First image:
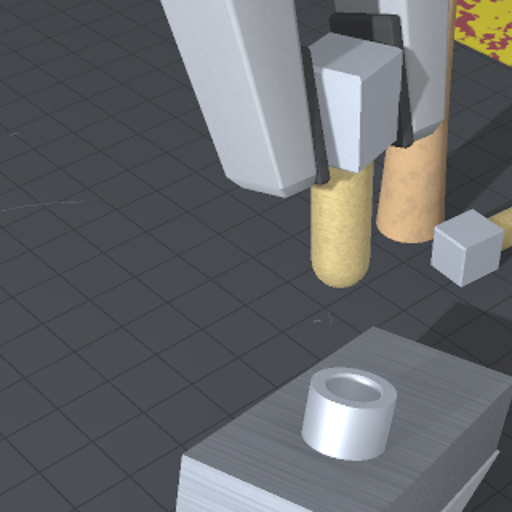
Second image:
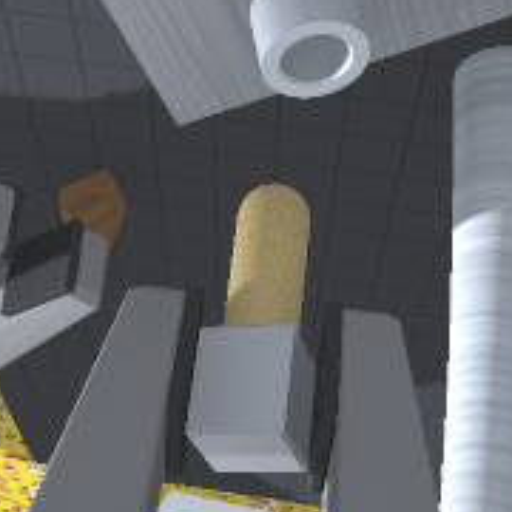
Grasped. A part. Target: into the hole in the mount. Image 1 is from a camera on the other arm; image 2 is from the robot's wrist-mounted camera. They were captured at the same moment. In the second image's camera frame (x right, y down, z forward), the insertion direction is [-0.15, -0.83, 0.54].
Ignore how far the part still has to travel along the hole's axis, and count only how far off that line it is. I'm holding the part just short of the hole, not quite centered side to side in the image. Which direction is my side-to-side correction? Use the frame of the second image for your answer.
Rightward.
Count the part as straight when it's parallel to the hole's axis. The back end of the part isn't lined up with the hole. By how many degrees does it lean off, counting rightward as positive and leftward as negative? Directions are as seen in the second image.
-15°
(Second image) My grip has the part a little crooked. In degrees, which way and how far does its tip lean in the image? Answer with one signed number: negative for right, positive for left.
-15°
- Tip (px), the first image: x=340, y=282
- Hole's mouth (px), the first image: x=354, y=387
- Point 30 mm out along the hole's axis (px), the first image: x=391, y=208
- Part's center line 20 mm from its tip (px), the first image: x=342, y=156
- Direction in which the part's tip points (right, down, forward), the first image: [0.02, 0.71, 0.70]
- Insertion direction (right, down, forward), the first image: [-0.15, 0.83, 0.54]
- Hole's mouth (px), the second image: x=315, y=60
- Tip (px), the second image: x=277, y=190
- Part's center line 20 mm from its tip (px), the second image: x=260, y=337
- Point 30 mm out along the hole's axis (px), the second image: x=364, y=251
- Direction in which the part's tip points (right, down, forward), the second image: [0.12, -0.85, 0.51]
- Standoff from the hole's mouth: 19.7 mm
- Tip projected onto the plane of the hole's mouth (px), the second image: x=251, y=69
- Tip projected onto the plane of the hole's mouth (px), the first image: x=318, y=399
